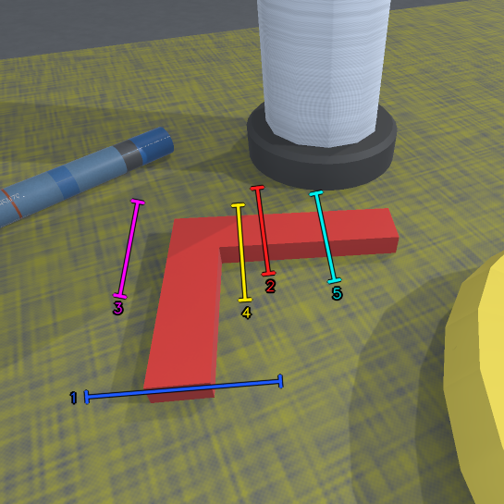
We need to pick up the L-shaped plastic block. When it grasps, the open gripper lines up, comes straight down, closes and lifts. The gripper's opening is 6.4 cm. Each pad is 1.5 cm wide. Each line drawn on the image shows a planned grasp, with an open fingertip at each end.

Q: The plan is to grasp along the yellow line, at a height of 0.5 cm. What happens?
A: It's held firmly, and lifts cleanly.
